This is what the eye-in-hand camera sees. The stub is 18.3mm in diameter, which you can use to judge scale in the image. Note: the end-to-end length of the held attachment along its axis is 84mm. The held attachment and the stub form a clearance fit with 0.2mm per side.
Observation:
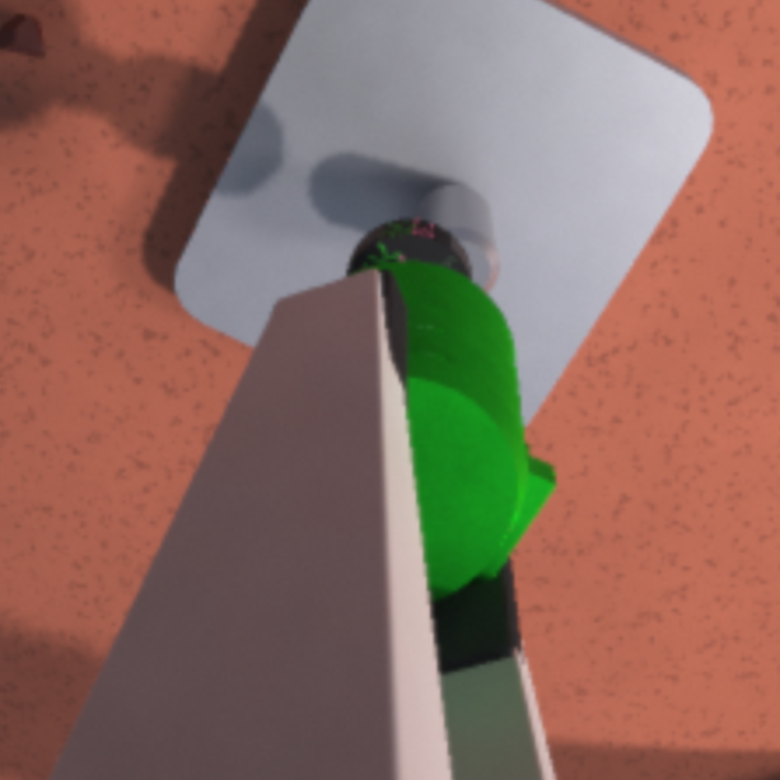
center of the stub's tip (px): (456, 270)
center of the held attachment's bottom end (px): (409, 277)
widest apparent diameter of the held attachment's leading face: 125 px
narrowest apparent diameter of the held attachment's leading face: 116 px
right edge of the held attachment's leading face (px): (472, 276)
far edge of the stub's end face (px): (457, 301)
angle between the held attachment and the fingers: 5°
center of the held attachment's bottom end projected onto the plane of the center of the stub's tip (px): (410, 246)
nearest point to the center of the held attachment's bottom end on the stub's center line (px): (459, 303)
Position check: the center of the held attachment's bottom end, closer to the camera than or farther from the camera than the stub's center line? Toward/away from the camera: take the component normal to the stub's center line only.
closer
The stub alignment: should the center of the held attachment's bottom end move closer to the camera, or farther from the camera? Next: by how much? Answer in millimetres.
farther, 6.0 mm
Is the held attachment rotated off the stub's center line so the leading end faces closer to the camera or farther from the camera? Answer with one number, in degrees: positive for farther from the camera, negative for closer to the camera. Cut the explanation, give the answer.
5
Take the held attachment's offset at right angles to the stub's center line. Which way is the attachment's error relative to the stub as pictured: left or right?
Left
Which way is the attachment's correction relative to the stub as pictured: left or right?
Right
